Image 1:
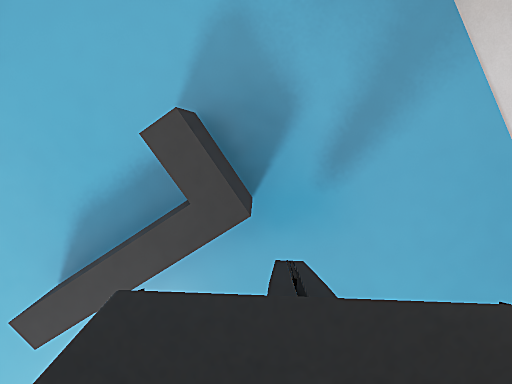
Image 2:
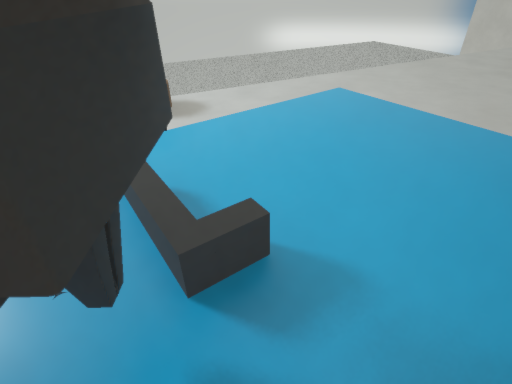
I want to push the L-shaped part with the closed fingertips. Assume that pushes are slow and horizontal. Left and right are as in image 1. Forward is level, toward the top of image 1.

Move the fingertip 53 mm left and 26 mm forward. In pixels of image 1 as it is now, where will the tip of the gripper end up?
[170, 216]

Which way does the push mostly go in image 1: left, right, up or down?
left

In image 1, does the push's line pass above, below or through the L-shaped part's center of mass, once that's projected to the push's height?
Above it

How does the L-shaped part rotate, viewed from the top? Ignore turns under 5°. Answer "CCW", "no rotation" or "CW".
CCW

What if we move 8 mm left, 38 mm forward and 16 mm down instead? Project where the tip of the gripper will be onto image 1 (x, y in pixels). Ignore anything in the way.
[270, 183]
